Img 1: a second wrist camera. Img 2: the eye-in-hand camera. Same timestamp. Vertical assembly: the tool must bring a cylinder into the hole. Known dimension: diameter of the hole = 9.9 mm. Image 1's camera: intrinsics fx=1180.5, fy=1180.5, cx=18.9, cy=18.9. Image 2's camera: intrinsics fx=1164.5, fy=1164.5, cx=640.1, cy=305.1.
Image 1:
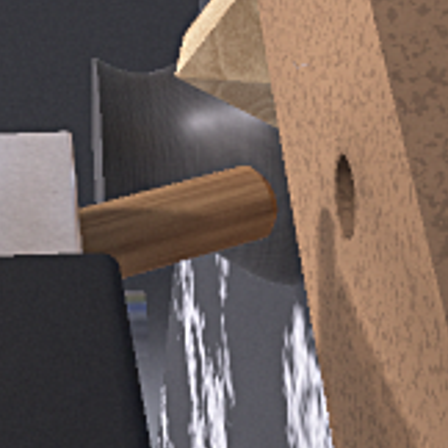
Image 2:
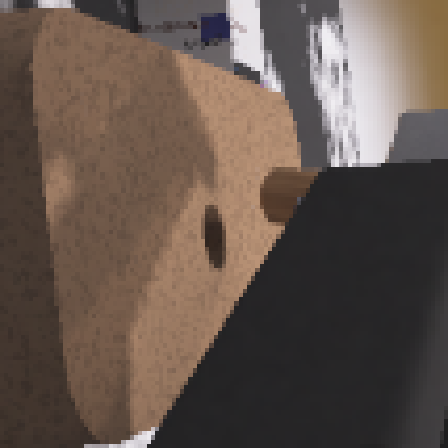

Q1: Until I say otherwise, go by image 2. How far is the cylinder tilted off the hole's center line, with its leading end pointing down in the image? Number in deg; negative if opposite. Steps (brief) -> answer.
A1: Leading end at [270, 195]
10 mm back along its center line: [326, 200]
If it were straight, that would be at [334, 190]
The difference has a component of 10.5 px down in the image
At about 6.49 px/mm, that's 10.5 / 6.49 = 1.6 mm
Its back end leans asin(1.6 / 10) = 9° that way, so its leading end points up in the image
Final answer: -9

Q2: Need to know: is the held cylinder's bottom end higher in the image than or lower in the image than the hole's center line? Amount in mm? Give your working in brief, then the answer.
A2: Leading end at [270, 195], hole at [215, 236]
Gap along the axis ≈ 8.2 mm
Pushed straight in, it lands at [217, 199]
Its miss has a component of 36.9 px up in the image
Scale that way ≈ 6.49 px/mm
Offset = 36.9 / 6.49 = 5.7 mm
Final answer: Higher, 5.7 mm

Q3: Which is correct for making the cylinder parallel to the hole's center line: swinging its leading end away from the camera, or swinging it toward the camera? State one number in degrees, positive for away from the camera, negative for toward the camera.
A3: -19

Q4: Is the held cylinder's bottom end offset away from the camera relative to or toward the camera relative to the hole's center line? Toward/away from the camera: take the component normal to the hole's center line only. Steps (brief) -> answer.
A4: Image 2: leading end at [270, 195], hole at [215, 236]
Image 1: leading end at [263, 198], hole at [343, 197]
Let g be the gap along the axis, d the offset away from image 2's camera, and s the offset downward in image 2
s ≈ -5.7 mm
In image 2 it looks 8.8 mm out along the axis: 0.95 g + 0.31 d = 8.8
In image 1 it looks -0.1 mm across the axis (down is positive): -0.88 d - 0.47 s = -0.1
Solving: g = 8.2 mm, d = 3.2 mm
Final answer: Away
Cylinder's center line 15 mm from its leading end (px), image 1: [154, 228]
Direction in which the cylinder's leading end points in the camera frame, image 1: [0.93, -0.19, 0.31]
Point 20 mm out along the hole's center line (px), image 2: [345, 226]
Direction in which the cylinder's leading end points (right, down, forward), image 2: [-0.95, -0.12, 0.28]
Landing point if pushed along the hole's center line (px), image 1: [330, 196]

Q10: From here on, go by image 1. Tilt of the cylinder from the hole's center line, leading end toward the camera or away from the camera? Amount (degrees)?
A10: Away, 18°
